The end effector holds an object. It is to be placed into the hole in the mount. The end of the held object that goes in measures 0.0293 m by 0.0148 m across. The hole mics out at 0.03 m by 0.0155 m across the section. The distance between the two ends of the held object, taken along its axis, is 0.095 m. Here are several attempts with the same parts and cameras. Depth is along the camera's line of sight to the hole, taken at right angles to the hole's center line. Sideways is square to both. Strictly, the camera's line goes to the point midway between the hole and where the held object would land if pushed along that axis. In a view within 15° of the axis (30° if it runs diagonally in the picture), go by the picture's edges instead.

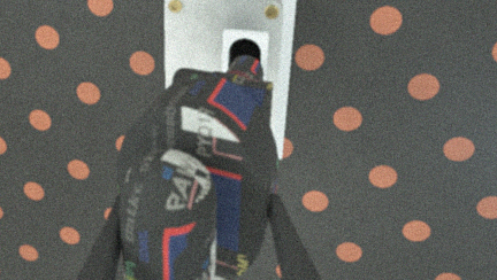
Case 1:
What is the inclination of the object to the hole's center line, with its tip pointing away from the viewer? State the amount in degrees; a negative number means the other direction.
0.3
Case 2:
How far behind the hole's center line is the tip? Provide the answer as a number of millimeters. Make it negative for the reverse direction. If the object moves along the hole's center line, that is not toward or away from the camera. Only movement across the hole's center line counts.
1.8
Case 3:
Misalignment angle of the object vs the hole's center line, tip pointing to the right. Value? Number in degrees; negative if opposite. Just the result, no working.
10.7
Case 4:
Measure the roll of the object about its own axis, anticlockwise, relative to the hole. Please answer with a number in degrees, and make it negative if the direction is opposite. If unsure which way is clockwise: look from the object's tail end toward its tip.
0.6
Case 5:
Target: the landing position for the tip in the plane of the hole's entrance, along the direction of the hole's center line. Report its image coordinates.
(248, 71)

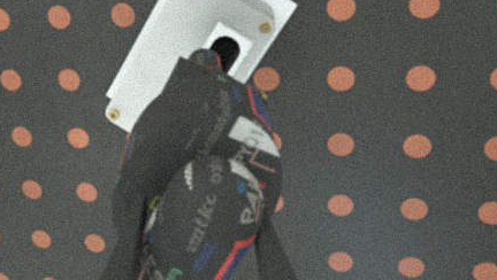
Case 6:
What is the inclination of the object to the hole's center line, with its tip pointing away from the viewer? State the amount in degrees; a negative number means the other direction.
-1.6
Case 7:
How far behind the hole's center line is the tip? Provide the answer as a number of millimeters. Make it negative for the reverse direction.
-1.4
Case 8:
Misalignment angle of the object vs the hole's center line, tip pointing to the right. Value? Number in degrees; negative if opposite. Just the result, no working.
-10.4
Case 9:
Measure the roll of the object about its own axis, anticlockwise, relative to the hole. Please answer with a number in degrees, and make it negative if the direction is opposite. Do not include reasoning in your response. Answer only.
3.7
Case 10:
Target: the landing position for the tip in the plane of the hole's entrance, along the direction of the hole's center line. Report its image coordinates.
(205, 53)

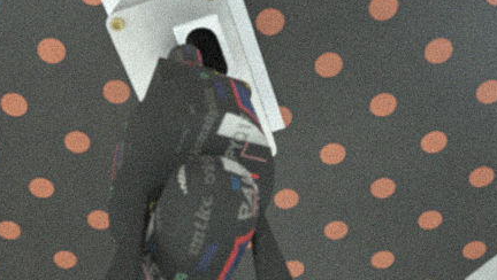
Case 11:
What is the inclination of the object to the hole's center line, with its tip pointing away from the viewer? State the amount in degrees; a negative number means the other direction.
-1.5
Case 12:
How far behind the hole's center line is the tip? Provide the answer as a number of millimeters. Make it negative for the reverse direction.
4.4
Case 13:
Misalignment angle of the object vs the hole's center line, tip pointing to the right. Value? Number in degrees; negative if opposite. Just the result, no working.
-5.9
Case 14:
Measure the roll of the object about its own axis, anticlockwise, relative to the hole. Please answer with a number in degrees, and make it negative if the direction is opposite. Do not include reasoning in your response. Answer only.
-39.6
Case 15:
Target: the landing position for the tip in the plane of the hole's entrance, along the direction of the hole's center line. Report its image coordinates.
(179, 63)

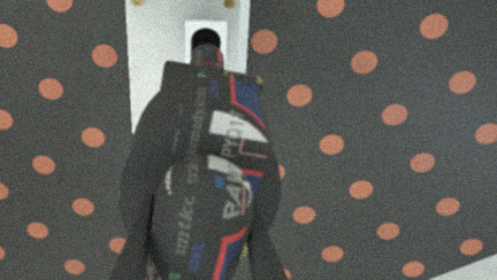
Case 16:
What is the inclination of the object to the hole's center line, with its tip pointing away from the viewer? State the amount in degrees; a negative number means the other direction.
0.0
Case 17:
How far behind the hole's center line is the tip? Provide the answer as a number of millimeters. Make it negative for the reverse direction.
-2.0
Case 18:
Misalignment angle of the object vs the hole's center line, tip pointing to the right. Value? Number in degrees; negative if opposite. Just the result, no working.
0.0
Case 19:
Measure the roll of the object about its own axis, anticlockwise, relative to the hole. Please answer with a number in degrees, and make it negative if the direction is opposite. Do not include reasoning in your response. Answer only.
-9.3
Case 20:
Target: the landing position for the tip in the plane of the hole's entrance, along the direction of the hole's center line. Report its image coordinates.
(205, 51)

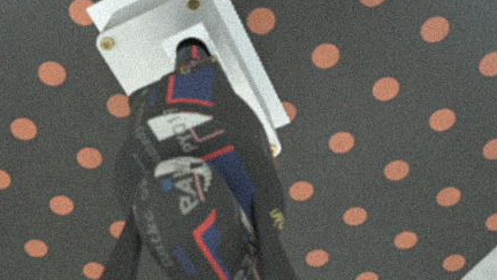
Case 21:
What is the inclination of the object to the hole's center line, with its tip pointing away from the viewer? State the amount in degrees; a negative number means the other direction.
0.0
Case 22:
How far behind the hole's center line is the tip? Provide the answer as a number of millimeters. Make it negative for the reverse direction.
0.1
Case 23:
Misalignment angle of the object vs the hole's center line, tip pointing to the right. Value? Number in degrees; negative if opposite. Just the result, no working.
0.0
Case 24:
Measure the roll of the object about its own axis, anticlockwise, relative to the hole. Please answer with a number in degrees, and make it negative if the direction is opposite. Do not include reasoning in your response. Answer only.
0.0
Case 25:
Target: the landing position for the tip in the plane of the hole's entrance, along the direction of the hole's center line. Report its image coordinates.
(198, 64)

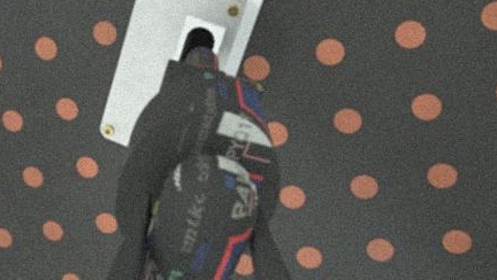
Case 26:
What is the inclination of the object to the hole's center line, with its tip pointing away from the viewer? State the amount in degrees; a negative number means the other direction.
-2.3
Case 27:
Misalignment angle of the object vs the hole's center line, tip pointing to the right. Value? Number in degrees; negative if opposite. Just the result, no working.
-12.4
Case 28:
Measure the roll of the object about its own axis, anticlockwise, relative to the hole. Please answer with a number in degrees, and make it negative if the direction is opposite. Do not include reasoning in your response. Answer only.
0.1
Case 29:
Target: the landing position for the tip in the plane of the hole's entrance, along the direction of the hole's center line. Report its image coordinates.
(206, 57)

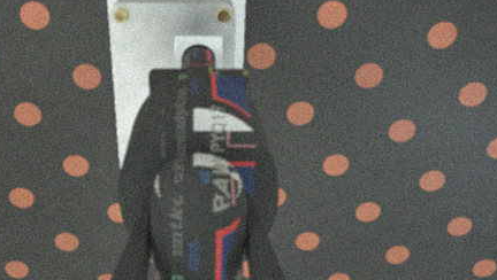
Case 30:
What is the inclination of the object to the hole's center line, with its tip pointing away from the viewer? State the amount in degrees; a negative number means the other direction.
0.0
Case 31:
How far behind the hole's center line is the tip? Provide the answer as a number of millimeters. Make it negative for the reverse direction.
0.0
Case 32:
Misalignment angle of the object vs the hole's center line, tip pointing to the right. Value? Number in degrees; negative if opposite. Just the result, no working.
0.0
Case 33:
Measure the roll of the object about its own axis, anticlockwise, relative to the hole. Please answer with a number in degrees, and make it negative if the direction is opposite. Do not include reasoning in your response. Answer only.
0.0
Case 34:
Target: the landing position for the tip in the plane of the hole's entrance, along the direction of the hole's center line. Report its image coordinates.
(198, 74)

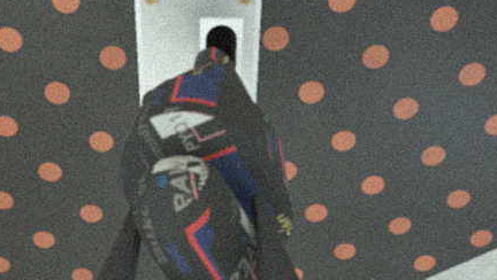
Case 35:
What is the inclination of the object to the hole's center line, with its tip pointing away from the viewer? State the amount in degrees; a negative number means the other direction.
1.2
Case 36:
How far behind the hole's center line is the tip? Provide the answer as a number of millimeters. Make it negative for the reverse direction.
1.6
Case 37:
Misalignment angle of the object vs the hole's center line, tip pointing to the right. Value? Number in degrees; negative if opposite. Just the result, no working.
5.8
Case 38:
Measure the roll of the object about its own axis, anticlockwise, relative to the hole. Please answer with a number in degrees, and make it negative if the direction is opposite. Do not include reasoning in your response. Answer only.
28.6
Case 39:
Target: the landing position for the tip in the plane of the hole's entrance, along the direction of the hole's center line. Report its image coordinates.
(217, 56)
